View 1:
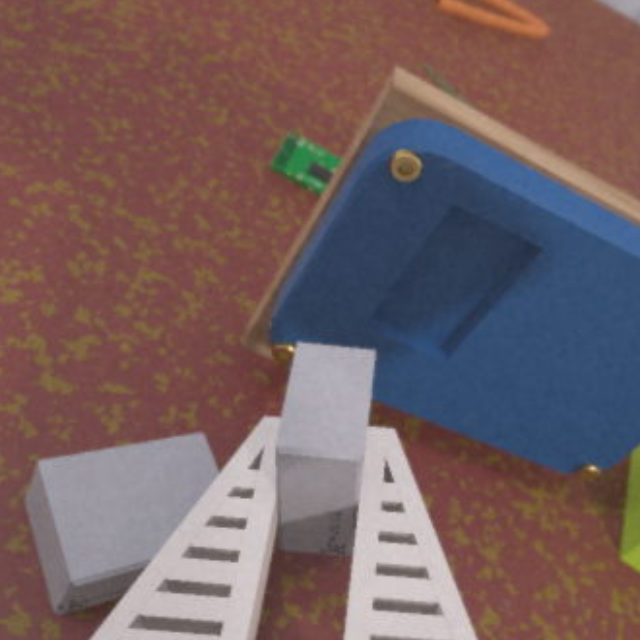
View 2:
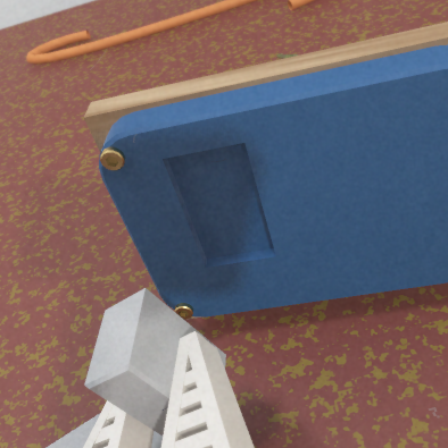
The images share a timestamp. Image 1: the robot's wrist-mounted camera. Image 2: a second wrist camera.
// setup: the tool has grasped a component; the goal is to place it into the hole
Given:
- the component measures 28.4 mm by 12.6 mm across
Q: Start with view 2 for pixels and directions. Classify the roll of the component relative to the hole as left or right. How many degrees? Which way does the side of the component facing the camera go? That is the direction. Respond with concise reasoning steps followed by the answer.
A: Across its leading end, its midline runs from (127, 298) to (204, 359)
Matched to the hole, that would run from (148, 292) to (185, 364)
So it's rolled about 23° left
Final answer: Left, 23°

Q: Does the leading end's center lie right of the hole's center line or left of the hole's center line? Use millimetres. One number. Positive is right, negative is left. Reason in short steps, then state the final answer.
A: Leading end at (168, 330), hole at (223, 211)
Gap along the axis ≈ 25.9 mm
Pushed straight in, it lands at (180, 257)
Its miss has a component of 36.5 px left
Scale that way ≈ 3.87 px/mm
Offset = 36.5 / 3.87 = 9.4 mm
Final answer: -9.4

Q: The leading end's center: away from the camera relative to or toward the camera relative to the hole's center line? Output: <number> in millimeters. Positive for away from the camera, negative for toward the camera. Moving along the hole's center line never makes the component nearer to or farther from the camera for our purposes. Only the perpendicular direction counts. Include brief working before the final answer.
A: View 2: leading end at (168, 330), hole at (223, 211)
View 1: leading end at (334, 399), hole at (448, 289)
Let g be the gap along the axis, d the offset away from view 2's camera, and s the offset to the right in view 2
s ≈ -9.4 mm
In view 2 it looks 29.3 mm out along the axis: 0.61 g + 0.79 d + 0.04 s = 29.3
In view 1 it looks -19.6 mm across the axis (right is positive): -0.79 d + 0.61 s = -19.6
Solving: g = 25.9 mm, d = 17.6 mm
Final answer: 17.6
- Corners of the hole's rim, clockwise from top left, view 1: (452, 203), (543, 249), (445, 361), (363, 326)
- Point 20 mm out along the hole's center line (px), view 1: (447, 364)
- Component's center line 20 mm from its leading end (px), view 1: (319, 497)
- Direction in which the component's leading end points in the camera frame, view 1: [0.03, -0.70, 0.71]
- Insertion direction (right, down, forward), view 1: [0.03, -0.70, 0.71]
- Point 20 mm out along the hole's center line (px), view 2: (218, 266)
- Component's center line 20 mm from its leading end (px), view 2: (156, 402)
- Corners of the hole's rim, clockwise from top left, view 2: (162, 159), (244, 142), (276, 256), (205, 267)
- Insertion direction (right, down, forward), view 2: [0.03, -0.70, 0.71]
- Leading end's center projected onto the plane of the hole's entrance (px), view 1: (349, 300)
